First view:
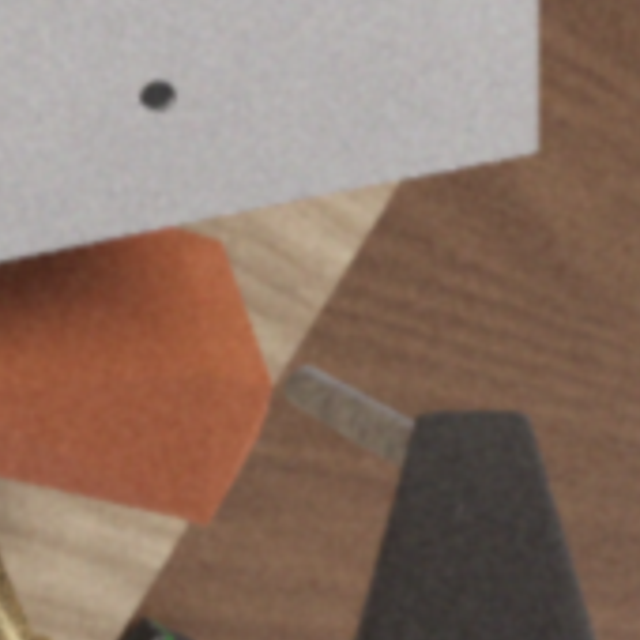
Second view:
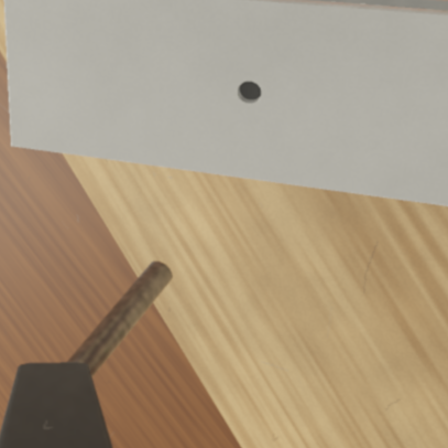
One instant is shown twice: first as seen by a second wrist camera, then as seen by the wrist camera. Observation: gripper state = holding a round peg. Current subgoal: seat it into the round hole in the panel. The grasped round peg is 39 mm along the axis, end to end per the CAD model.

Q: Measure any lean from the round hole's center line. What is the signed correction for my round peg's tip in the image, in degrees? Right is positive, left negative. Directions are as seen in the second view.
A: -11°

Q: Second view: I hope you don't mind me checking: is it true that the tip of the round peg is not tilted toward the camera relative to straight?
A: No

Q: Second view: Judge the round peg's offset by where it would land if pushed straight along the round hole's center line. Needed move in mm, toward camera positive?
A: 0.8 mm

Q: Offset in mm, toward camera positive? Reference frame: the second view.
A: -0.8 mm
